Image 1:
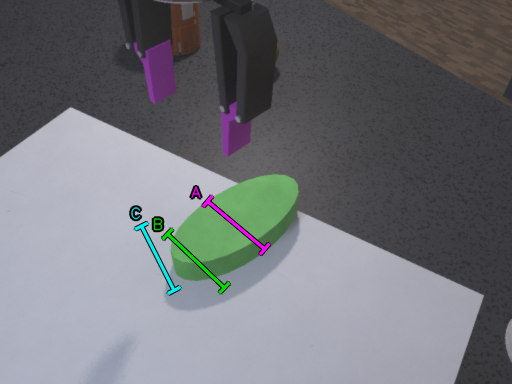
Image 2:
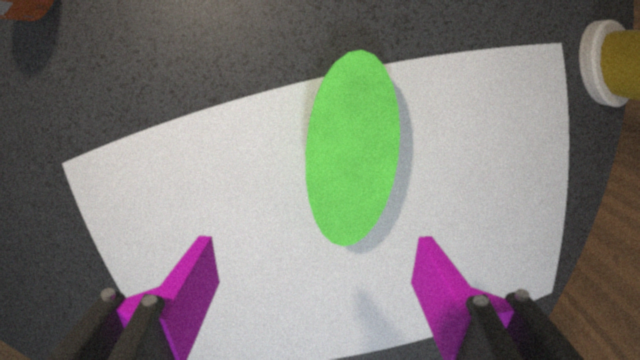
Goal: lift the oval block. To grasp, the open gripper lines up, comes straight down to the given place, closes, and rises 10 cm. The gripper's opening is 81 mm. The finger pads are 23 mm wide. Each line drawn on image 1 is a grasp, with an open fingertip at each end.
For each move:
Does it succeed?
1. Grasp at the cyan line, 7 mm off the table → No
